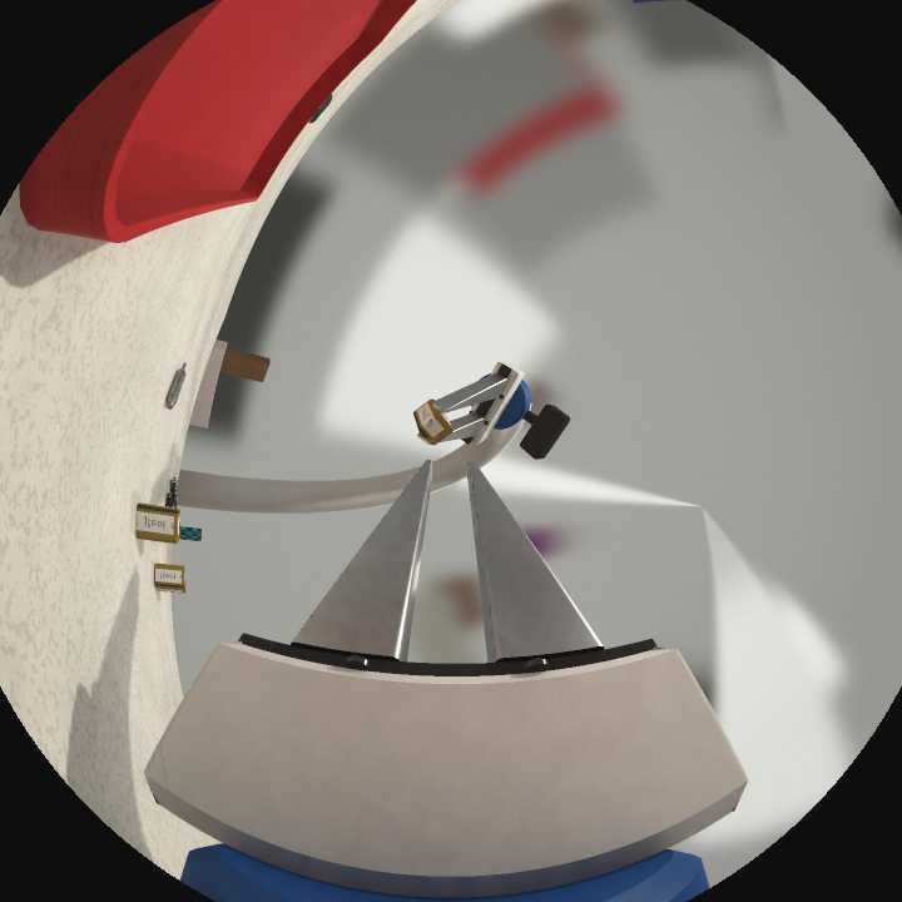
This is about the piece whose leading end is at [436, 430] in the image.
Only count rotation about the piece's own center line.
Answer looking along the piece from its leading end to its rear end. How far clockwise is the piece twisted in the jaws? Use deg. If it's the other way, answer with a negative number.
29

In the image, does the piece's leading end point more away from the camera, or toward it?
Toward

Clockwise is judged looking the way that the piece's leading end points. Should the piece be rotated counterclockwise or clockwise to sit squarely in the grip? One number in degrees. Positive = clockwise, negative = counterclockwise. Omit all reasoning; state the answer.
29

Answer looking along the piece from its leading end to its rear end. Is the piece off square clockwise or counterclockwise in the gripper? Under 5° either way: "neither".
Clockwise

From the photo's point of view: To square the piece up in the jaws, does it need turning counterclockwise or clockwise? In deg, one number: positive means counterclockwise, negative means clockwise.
29
